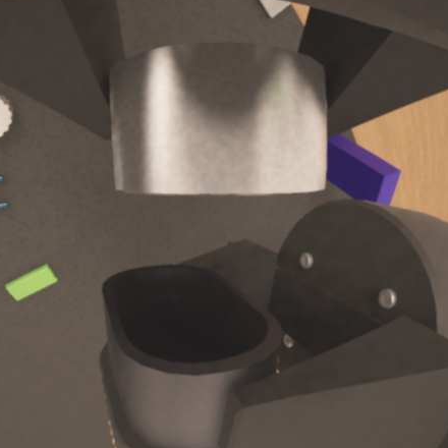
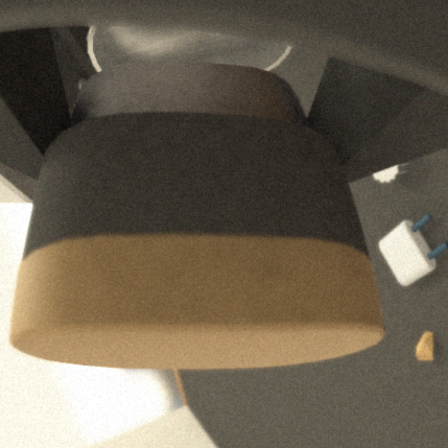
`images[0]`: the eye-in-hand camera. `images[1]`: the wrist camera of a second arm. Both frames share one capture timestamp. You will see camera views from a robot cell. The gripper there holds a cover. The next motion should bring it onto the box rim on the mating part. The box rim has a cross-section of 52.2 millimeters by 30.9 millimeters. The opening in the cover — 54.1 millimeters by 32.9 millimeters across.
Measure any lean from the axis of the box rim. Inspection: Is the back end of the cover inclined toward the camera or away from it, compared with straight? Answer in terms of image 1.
The back end is inclined 2° toward the camera.
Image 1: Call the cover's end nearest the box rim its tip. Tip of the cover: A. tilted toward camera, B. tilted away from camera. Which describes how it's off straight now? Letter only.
B
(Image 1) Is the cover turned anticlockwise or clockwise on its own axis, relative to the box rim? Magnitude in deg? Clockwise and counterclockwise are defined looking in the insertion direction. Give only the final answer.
20° clockwise
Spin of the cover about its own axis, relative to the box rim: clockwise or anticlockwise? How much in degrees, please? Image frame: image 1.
20° clockwise
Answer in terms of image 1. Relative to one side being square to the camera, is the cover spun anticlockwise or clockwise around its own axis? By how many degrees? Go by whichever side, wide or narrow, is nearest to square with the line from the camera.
5° anticlockwise
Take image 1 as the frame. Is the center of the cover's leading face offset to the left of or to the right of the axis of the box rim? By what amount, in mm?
7.3 mm right
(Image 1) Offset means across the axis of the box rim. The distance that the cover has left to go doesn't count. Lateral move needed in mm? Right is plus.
-7.3 mm
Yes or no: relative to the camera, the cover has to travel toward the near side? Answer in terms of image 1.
Yes
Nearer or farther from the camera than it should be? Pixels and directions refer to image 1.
farther
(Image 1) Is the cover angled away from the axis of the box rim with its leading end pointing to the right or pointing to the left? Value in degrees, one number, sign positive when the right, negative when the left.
1
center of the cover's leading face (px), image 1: [214, 176]
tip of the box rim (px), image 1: [179, 301]
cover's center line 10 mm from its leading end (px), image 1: [213, 129]
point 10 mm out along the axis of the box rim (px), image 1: [178, 256]
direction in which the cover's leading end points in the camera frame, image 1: [0.04, 0.93, 0.35]
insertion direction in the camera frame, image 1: [0.01, 0.95, 0.31]
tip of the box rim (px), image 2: [189, 117]
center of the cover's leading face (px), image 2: [192, 37]
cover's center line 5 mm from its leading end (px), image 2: [191, 31]
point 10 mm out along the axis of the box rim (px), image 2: [187, 93]
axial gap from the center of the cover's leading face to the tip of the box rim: 26.1 mm
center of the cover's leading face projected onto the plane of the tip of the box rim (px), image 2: [200, 88]
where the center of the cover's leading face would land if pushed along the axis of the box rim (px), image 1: [212, 292]
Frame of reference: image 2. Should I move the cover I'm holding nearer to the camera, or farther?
I should move it farther.
